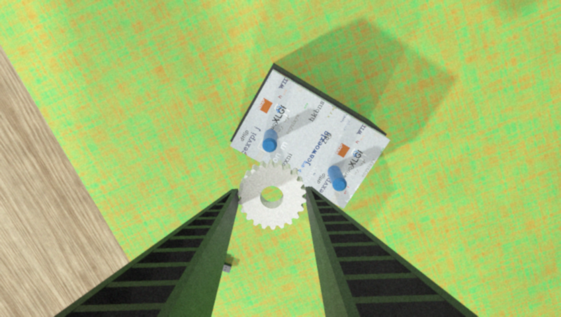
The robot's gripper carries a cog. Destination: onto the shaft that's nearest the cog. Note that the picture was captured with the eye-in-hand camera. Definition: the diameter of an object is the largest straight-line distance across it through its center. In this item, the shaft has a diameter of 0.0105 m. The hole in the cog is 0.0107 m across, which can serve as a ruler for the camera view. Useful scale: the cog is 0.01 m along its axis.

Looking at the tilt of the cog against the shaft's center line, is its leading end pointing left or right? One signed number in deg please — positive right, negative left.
0.0

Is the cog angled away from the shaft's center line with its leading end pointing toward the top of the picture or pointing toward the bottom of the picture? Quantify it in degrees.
Down, 4.1 degrees

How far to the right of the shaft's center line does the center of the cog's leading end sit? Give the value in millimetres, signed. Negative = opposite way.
3.5

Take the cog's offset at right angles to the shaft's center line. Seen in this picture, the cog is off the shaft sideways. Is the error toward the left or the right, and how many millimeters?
Toward the right, 3.5 mm

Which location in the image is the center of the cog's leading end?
x=272, y=190

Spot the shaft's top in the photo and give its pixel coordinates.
x=269, y=145

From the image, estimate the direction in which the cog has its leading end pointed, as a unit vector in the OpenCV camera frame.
[0.00, -0.21, 0.98]

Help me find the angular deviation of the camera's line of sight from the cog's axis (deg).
16.8 degrees

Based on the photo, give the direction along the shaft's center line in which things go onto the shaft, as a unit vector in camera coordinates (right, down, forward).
[0.00, -0.28, 0.96]

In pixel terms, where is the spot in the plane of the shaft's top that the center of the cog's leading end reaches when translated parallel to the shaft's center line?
x=274, y=145
